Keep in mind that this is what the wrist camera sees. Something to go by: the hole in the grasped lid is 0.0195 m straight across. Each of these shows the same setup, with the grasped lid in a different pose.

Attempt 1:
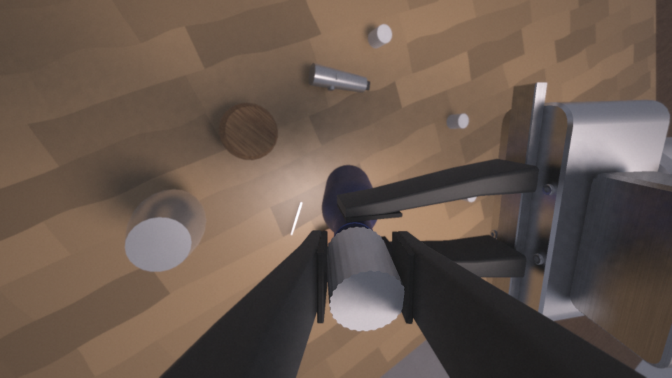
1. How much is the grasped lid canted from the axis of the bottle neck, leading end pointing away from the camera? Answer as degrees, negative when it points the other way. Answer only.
-9
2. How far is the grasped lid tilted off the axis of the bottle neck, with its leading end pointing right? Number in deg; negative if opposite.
-5
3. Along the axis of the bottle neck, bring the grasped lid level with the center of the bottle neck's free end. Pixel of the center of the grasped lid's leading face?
(354, 242)

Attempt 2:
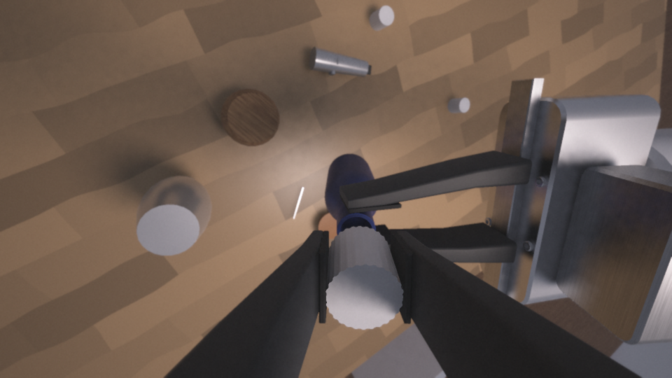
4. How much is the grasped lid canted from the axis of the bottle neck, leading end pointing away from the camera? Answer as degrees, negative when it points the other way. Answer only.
0
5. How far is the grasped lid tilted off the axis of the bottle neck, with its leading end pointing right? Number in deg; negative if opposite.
0
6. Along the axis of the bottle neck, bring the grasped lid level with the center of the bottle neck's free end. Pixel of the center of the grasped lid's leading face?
(356, 231)

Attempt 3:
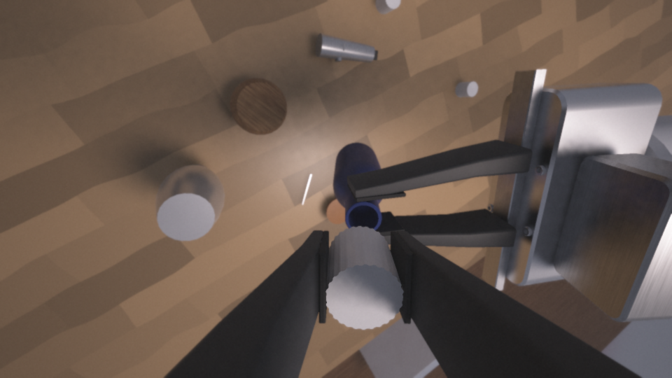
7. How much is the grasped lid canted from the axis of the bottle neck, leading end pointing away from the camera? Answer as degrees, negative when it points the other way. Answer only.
3
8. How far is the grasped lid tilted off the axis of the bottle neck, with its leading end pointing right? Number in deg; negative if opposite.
-2
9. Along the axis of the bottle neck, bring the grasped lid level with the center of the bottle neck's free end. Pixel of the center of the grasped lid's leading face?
(356, 219)

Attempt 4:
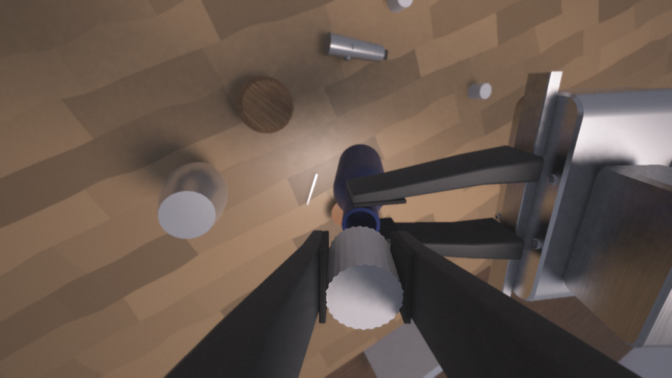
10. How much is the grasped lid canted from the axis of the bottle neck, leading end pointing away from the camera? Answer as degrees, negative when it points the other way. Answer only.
3
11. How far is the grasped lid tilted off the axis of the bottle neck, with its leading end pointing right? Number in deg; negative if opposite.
-4
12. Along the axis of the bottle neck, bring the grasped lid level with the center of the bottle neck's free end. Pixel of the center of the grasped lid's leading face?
(359, 225)
